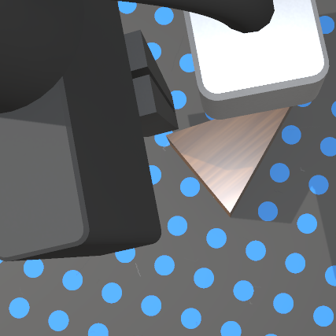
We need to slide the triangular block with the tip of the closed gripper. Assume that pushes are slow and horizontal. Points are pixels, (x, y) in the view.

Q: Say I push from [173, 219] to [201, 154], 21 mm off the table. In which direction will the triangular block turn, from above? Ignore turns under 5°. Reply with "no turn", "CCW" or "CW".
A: CW
